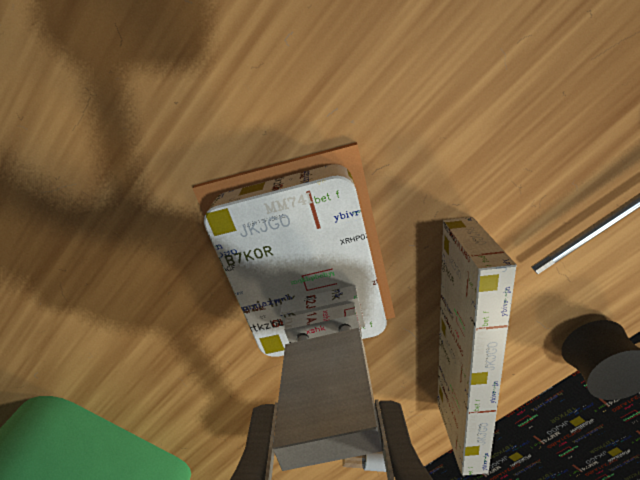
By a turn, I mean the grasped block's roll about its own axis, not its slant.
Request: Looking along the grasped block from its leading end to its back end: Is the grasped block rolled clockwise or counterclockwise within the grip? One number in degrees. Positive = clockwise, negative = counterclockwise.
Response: 13

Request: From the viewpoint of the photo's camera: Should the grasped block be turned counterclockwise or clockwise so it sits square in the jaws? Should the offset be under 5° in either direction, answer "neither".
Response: Clockwise

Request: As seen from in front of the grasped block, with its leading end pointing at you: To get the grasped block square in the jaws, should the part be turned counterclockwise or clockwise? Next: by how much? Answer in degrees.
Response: 13° counterclockwise

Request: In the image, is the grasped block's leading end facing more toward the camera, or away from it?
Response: Away
